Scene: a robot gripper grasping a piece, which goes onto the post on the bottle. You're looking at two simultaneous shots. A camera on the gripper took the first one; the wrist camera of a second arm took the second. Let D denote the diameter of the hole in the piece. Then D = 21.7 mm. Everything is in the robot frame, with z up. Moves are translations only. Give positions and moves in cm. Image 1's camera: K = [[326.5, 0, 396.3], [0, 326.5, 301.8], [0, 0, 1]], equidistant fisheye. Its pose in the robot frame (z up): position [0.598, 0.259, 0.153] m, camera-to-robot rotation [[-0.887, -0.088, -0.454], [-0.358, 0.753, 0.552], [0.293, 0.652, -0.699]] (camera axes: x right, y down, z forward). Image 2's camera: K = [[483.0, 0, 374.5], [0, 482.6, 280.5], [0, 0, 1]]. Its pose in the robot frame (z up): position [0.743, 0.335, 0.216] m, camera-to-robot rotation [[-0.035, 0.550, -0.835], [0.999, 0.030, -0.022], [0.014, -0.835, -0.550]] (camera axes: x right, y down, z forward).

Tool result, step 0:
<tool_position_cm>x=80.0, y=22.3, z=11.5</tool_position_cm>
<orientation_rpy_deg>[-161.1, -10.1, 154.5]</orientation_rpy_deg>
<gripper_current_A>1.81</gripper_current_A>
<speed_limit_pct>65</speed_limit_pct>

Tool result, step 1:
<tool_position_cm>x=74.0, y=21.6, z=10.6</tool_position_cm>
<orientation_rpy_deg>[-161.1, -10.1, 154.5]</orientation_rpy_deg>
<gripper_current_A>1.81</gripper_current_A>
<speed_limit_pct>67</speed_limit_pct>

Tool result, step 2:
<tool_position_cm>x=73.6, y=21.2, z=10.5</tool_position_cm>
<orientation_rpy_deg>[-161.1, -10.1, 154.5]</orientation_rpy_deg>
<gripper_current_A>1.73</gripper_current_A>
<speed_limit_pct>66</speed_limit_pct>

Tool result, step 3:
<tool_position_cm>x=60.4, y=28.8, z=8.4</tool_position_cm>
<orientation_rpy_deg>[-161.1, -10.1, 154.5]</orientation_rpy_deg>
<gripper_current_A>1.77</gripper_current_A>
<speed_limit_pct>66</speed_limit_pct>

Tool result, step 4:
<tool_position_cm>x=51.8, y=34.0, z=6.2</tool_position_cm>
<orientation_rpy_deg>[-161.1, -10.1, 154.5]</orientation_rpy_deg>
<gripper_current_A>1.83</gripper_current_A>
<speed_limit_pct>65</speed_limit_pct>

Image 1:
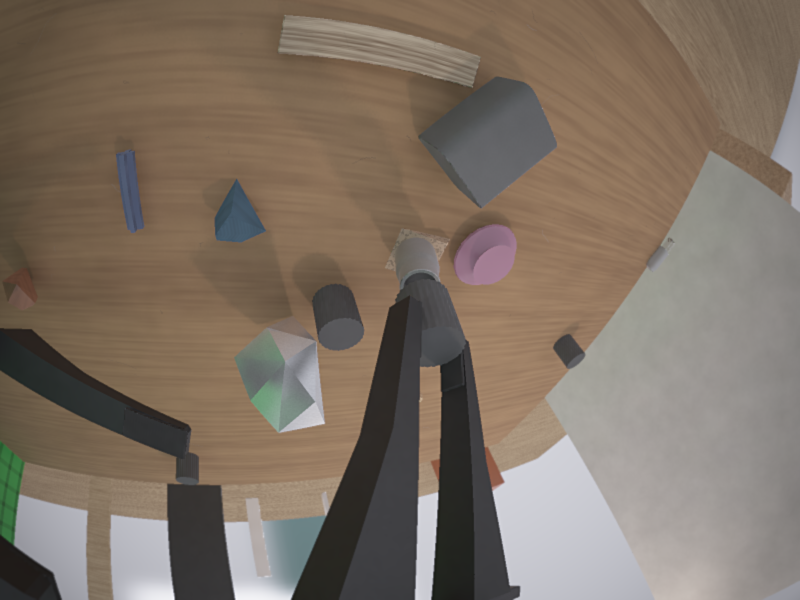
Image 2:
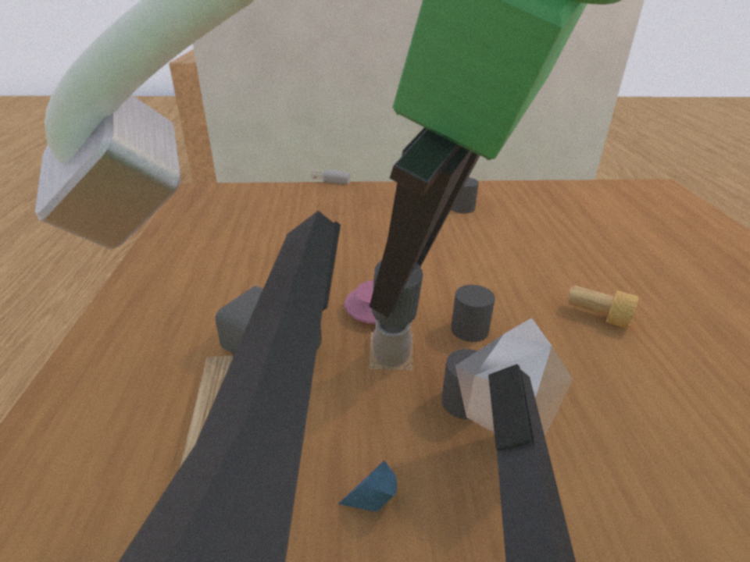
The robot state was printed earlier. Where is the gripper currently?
x=51.8, y=34.0, z=6.2
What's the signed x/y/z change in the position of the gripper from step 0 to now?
x=-28.2, y=11.7, z=-5.3
